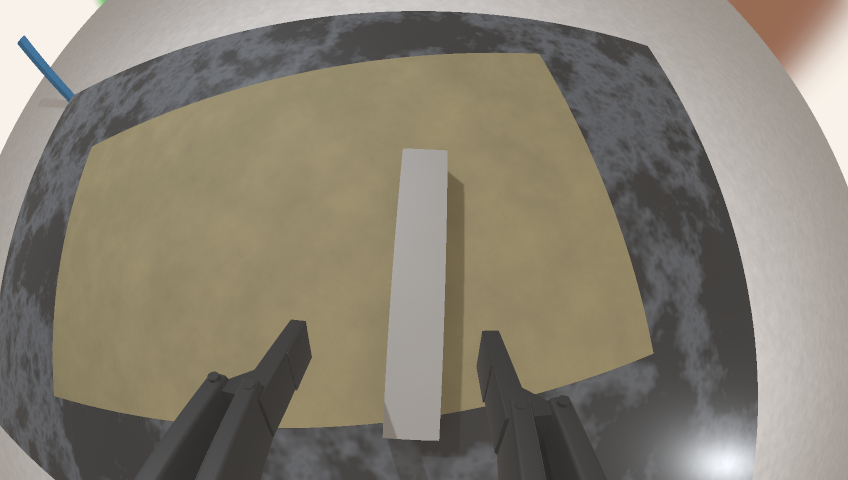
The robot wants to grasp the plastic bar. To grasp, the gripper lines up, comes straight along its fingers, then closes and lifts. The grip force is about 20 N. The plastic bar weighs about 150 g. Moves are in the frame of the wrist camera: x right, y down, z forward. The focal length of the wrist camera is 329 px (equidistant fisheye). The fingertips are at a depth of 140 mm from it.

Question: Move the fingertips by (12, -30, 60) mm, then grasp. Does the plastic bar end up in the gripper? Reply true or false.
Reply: true

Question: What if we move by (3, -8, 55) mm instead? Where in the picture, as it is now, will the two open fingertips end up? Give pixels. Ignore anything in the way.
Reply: (342, 301) and (469, 307)

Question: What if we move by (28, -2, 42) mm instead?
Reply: (380, 317) and (514, 321)
